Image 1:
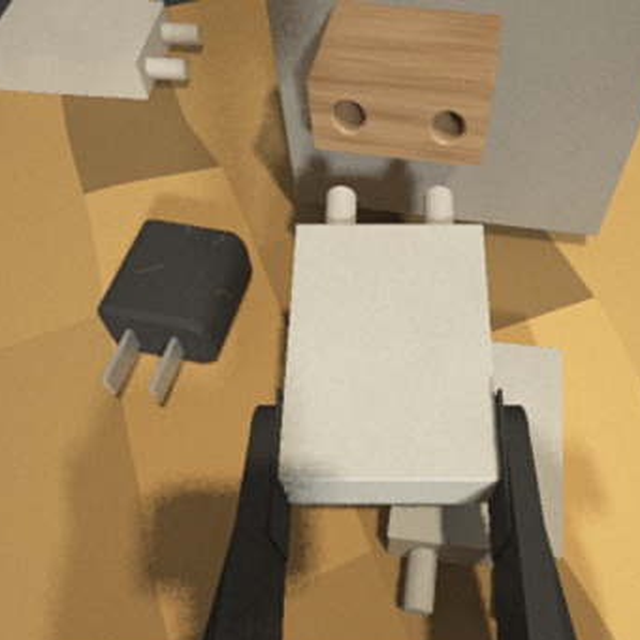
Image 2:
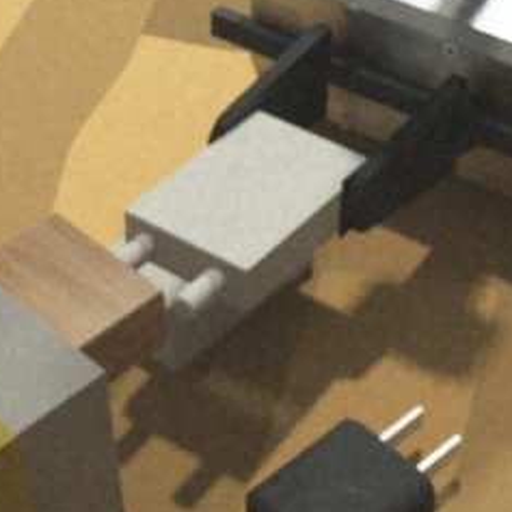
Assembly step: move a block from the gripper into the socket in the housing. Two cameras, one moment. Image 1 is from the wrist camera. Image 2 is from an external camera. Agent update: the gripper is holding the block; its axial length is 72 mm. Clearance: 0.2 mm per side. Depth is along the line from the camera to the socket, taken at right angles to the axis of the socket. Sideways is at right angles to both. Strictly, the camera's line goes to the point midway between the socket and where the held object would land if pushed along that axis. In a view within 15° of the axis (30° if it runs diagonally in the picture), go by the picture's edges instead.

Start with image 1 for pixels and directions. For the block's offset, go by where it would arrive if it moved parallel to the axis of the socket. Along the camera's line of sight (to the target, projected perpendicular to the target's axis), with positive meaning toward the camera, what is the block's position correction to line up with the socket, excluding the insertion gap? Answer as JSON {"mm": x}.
{"mm": 11.3}

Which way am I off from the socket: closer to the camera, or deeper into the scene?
Deeper into the scene.

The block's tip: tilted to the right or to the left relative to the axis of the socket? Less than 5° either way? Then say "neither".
Left

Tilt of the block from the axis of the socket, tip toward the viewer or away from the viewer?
Toward

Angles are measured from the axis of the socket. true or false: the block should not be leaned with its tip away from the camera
false
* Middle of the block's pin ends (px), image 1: (389, 196)
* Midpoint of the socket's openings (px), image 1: (398, 123)
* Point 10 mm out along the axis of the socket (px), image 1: (390, 153)
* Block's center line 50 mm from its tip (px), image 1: (389, 389)
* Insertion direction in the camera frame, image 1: [0.16, -0.88, 0.45]
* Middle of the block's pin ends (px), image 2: (146, 291)
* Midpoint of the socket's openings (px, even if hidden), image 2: (110, 276)
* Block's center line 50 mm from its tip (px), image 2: (268, 191)
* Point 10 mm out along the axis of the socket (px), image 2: (143, 255)
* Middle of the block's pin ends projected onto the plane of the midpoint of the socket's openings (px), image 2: (116, 311)
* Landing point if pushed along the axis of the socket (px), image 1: (395, 168)

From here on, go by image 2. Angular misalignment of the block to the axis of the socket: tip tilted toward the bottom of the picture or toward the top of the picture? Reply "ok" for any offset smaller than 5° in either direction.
ok

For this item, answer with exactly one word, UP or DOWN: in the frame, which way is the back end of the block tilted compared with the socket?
UP
